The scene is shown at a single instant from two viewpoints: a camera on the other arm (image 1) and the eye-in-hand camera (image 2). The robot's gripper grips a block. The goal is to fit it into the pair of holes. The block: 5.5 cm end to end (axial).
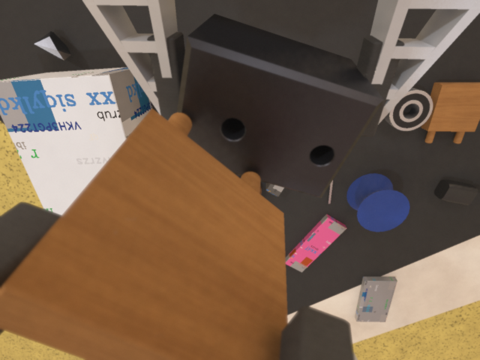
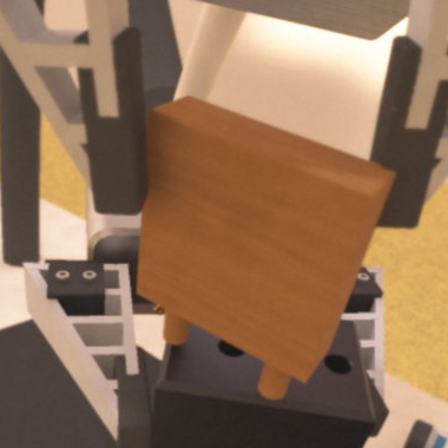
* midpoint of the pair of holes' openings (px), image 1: [278, 143]
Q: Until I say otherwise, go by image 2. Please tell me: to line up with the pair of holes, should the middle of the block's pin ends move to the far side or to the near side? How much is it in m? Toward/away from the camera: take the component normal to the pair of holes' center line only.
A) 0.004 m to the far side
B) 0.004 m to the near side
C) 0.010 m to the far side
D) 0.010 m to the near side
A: C
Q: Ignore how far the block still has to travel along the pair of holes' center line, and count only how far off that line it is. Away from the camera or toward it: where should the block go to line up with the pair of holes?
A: Away from it
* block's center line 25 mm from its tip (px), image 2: [239, 277]
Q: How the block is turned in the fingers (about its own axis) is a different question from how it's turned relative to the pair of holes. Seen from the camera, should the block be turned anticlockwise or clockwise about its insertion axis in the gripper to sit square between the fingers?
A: Anticlockwise
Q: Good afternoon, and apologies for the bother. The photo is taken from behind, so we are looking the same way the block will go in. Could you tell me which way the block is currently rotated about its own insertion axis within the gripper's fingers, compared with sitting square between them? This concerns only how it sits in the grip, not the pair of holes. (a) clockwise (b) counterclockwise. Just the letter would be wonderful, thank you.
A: a
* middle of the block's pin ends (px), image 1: [218, 152]
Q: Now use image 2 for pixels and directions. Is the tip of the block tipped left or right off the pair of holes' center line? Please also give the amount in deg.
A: 0°
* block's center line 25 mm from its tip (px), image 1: [199, 213]
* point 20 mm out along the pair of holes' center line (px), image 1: [279, 188]
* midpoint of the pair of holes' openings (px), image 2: [285, 355]
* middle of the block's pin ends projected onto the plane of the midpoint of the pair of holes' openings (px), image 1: [218, 149]
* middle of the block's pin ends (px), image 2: [221, 363]
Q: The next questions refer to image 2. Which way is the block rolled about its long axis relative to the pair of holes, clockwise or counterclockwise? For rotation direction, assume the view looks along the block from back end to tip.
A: clockwise
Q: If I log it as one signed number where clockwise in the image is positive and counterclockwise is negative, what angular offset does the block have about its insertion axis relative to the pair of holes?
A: 28°
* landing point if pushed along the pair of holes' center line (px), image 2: [220, 367]
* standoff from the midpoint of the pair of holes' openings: 0.001 m
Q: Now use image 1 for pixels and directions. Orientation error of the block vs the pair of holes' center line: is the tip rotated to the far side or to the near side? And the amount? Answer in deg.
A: 0°
